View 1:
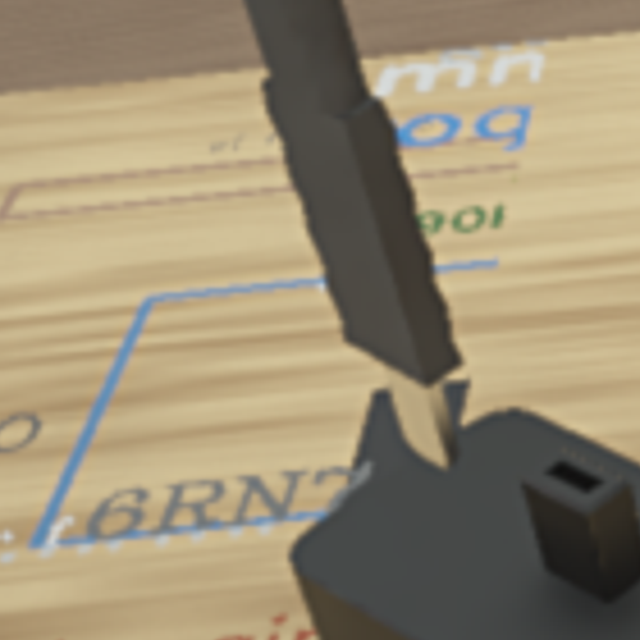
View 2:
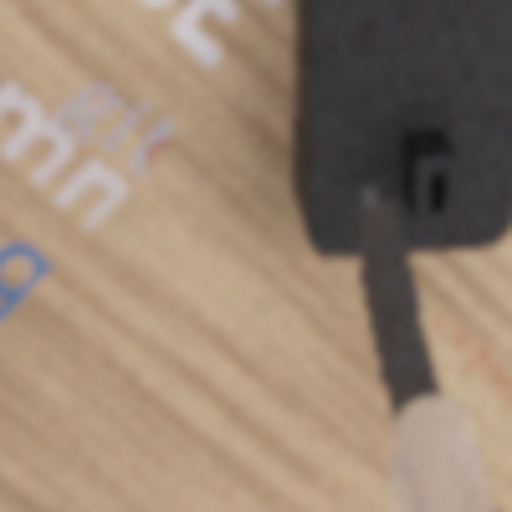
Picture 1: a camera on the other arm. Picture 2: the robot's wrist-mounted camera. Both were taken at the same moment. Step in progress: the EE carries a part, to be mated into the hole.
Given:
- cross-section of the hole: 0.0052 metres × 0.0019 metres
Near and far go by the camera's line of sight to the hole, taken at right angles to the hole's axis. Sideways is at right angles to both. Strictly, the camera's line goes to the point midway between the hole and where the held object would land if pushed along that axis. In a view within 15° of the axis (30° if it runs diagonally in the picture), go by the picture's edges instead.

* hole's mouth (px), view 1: [574, 476]
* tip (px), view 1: [437, 457]
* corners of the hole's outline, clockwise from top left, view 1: [542, 472], [561, 459], [605, 481], [587, 494]
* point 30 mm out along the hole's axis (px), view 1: [489, 143]
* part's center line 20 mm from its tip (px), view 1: [368, 241]
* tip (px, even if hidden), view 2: [366, 201]
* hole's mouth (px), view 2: [438, 192]
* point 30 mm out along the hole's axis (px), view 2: [494, 302]
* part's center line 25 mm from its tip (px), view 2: [393, 311]
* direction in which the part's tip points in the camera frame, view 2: [0.03, -0.62, 0.78]
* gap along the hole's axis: 0.7 cm
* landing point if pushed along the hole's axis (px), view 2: [356, 178]
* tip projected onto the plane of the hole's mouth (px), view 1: [459, 531]
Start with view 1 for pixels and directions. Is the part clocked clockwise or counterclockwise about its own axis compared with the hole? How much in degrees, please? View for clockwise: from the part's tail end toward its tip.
Hard to tell from this view: somewhere between 11 deg clockwise and 20 deg counterclockwise. A closer look or another angle would help.
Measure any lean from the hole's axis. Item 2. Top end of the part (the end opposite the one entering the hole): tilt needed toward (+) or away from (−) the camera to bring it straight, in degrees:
-4°
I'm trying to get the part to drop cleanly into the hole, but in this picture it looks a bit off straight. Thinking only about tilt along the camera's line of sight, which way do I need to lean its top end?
Away from the camera
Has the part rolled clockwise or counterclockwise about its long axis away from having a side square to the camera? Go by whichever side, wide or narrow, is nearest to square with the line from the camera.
counterclockwise
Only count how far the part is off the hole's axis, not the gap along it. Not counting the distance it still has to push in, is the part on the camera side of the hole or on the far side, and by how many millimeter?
On the camera side, 3 mm.
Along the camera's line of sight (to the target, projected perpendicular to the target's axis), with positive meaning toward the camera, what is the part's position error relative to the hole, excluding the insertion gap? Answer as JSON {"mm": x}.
{"mm": 3}
